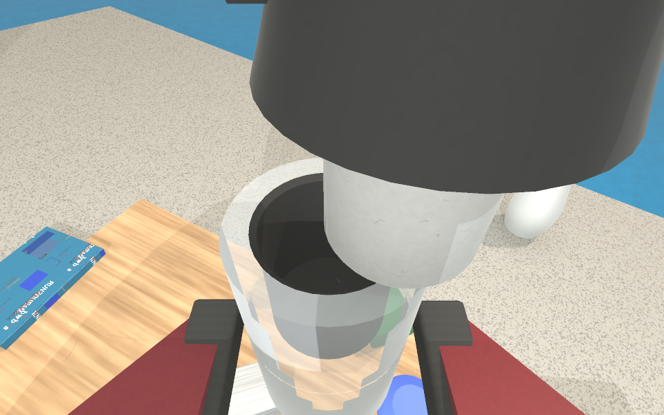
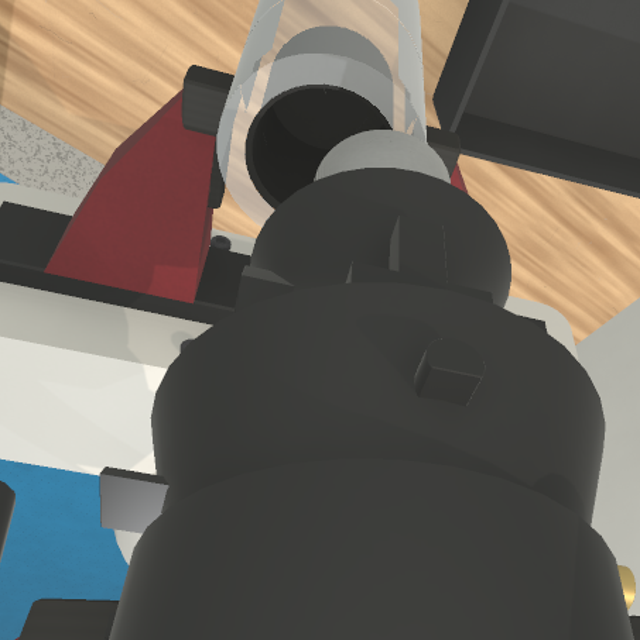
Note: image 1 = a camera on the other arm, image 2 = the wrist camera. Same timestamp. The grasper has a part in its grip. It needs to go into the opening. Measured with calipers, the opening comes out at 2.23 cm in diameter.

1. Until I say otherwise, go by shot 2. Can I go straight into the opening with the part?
No. Shift the part 9.8 mm left and 3.5 mm toward the camera. Then push it straight in.
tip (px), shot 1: (398, 226)
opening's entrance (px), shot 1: (328, 224)
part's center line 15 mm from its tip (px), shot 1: (416, 142)
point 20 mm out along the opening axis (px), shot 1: (329, 108)
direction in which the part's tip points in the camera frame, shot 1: [0.00, 0.70, 0.72]
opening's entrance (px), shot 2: (322, 161)
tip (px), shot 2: (382, 191)
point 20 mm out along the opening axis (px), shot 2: (312, 235)
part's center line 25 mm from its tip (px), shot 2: (379, 290)
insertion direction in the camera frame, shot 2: [0.03, -0.75, 0.66]
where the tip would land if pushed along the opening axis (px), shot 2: (382, 186)
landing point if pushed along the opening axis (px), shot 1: (397, 233)
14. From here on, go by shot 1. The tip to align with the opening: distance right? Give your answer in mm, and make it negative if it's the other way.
-10.4
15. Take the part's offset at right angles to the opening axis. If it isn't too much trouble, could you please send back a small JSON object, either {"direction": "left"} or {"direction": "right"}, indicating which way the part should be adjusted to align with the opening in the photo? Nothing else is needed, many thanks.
{"direction": "left"}
